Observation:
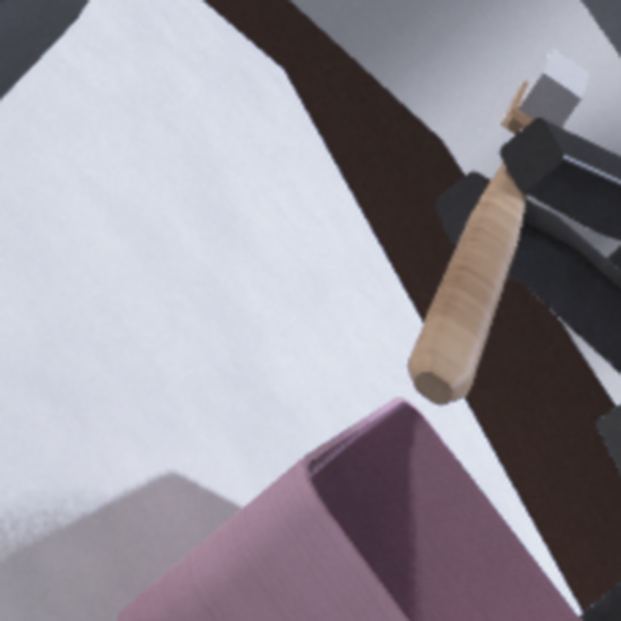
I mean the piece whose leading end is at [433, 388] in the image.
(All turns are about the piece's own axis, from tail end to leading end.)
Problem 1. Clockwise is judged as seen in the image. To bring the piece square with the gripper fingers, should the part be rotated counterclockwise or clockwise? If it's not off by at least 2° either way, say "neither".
clockwise
